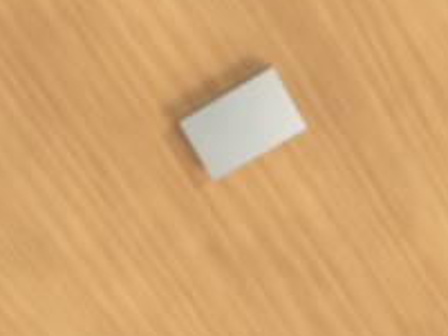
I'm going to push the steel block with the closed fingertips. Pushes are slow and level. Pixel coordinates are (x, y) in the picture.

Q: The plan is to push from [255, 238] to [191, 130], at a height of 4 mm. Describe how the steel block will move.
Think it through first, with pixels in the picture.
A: In the picture, it goes mostly up.
The center of mass is at [241, 122].
The push's line passes left of the center of mass.
Pushing up, left of the center of mass, turns it clockwise.
Answer: It slides, and turns clockwise by about 50° (seen from above).
